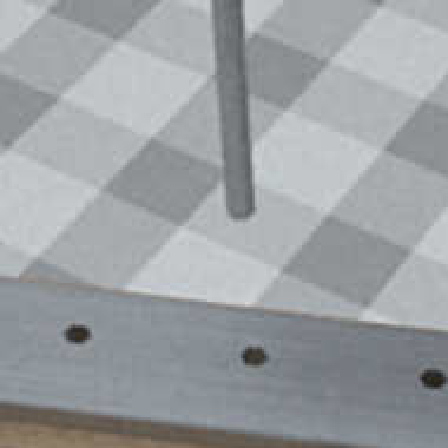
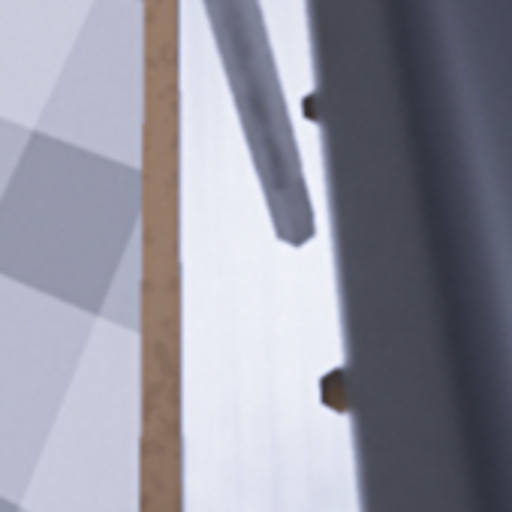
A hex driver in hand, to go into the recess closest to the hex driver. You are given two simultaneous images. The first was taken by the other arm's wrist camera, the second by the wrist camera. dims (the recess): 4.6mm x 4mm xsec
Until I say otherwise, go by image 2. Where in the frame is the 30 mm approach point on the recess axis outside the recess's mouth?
(295, 264)

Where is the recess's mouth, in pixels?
(339, 390)

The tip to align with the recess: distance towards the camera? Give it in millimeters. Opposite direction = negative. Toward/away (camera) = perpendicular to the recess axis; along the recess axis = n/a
3.2

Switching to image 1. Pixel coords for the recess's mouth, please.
(254, 356)

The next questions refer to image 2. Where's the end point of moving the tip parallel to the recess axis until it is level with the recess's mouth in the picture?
(337, 351)

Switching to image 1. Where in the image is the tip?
(240, 213)

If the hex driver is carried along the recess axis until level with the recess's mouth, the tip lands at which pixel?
(232, 353)

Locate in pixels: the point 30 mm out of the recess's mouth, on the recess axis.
(264, 211)

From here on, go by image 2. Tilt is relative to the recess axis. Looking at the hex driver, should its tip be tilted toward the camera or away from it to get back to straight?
away

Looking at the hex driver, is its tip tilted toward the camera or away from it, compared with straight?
toward

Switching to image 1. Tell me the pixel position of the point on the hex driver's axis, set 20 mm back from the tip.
(233, 100)

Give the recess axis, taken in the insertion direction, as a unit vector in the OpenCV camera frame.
[-0.02, 0.59, 0.80]

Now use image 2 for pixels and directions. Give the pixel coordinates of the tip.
(296, 227)

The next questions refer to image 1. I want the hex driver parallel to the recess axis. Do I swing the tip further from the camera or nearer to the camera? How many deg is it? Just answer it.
0.3° further
